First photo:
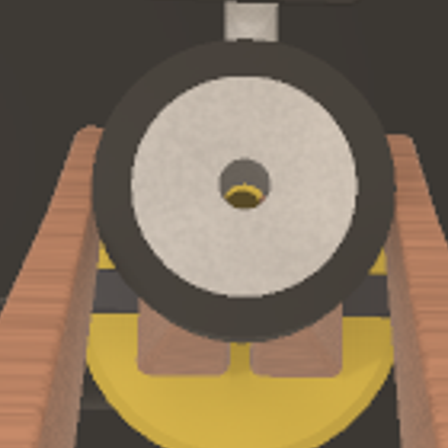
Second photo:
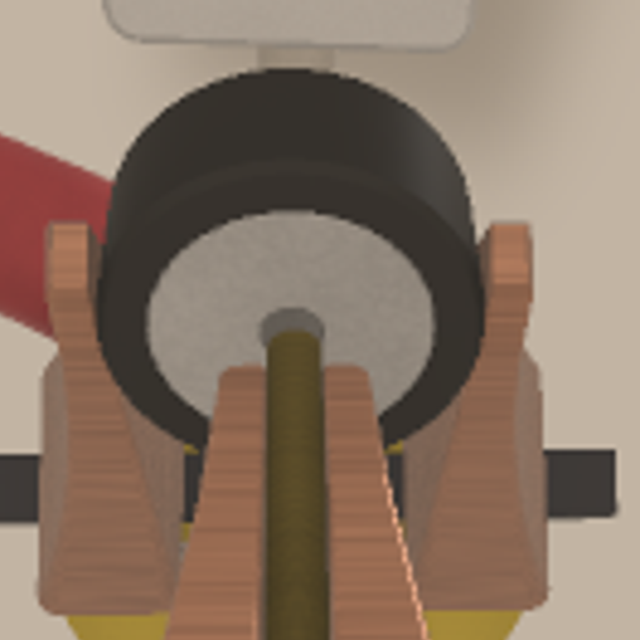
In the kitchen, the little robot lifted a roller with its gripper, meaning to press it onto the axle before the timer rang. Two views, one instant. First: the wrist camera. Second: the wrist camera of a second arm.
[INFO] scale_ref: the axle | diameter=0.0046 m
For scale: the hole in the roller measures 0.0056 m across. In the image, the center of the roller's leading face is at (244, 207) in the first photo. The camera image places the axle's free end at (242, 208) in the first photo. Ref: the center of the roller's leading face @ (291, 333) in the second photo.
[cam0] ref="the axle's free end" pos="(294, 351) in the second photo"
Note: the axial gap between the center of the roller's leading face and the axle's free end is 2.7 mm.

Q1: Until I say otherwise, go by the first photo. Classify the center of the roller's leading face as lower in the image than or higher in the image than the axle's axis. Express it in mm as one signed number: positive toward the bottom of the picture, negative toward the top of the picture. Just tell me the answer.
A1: 0
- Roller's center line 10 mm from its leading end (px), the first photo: (244, 191)
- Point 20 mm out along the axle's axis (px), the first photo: (242, 175)
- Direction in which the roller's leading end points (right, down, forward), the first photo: [-0.05, 0.19, 0.98]
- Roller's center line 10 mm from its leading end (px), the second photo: (291, 261)
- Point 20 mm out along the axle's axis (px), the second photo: (293, 210)
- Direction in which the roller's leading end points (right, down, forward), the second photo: [0.03, 0.69, -0.72]
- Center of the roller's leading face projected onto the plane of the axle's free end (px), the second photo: (291, 354)
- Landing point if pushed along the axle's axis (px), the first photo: (244, 211)

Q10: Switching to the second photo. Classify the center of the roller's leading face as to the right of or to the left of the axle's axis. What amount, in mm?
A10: 0 mm
